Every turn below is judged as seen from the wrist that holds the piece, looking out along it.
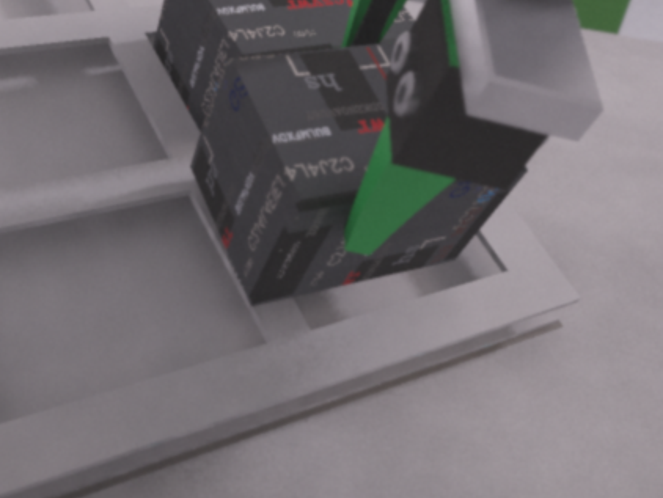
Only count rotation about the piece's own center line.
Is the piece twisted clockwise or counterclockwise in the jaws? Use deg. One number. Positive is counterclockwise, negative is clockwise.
26
